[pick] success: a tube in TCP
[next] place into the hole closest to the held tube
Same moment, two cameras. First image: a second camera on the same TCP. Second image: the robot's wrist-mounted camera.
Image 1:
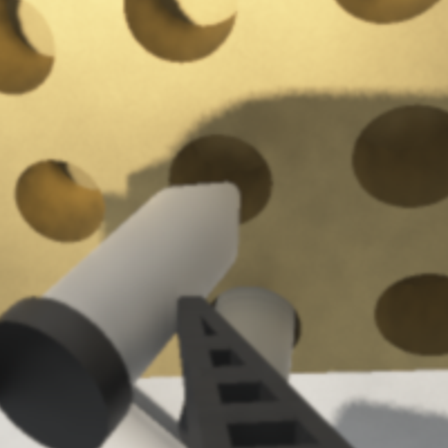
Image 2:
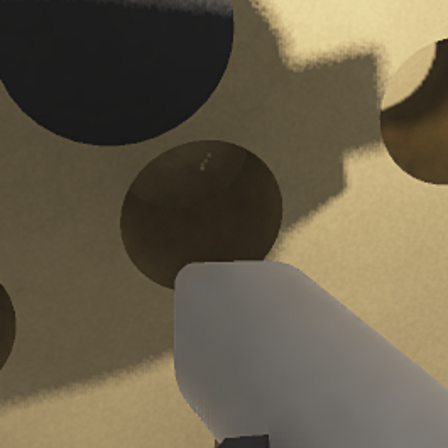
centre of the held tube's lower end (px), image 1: (228, 193)
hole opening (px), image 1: (219, 182)
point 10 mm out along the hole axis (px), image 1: (213, 203)
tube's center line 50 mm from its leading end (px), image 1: (98, 328)
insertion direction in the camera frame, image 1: [0.27, -0.48, 0.83]
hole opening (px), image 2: (203, 217)
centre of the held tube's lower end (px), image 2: (191, 280)
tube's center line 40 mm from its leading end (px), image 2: (350, 440)
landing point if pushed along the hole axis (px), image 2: (182, 242)
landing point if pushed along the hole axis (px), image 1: (234, 170)
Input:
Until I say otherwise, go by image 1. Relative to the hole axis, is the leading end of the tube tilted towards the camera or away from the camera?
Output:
towards
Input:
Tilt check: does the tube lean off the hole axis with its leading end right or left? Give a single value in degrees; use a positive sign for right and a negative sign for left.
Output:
16.2
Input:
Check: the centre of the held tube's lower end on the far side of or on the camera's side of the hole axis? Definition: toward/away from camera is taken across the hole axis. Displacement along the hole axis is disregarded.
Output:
camera's side
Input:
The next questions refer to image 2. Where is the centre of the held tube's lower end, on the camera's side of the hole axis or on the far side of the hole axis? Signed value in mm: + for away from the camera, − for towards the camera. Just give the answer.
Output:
2.9
